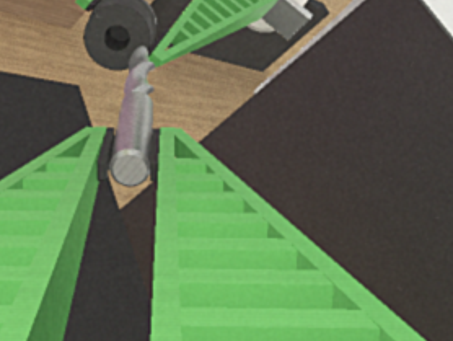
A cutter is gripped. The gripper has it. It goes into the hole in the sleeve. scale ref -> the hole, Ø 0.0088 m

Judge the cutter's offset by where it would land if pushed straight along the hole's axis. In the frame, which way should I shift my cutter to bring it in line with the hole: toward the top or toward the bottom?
top

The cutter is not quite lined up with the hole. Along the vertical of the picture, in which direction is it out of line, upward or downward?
Downward

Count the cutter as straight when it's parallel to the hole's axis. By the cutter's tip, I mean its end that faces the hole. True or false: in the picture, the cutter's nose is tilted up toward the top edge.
True

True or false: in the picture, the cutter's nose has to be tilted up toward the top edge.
False

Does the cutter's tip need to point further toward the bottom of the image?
Yes

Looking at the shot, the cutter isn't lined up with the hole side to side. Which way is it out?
Right

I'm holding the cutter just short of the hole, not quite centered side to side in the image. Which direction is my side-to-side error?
Rightward.

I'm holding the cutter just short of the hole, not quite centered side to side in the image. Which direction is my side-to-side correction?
Leftward.
